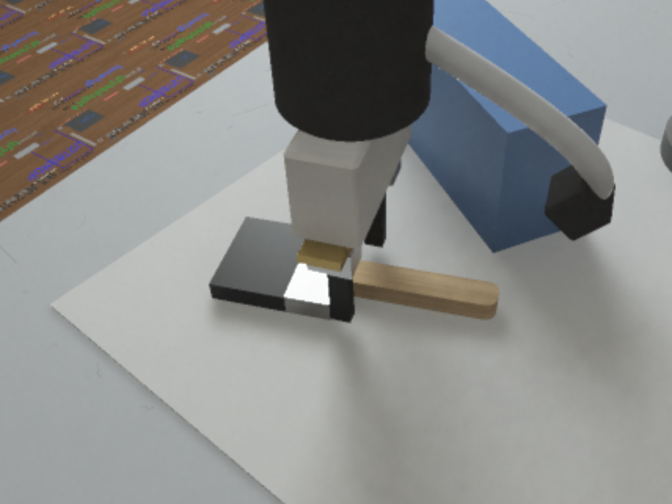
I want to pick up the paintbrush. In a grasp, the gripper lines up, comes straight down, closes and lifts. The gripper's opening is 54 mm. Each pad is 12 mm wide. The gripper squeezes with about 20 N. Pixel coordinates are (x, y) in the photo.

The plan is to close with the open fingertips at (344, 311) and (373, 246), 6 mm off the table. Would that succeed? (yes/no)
yes
